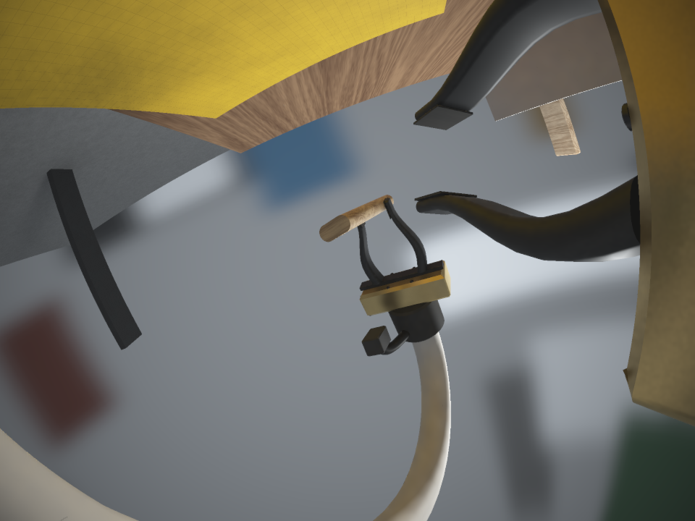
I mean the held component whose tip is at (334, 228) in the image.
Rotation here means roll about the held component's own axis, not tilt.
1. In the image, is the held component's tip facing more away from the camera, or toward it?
toward
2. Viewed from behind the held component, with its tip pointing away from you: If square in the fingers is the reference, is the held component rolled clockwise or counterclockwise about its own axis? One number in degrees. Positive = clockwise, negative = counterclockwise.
12
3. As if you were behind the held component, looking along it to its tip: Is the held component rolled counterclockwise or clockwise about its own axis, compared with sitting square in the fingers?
clockwise
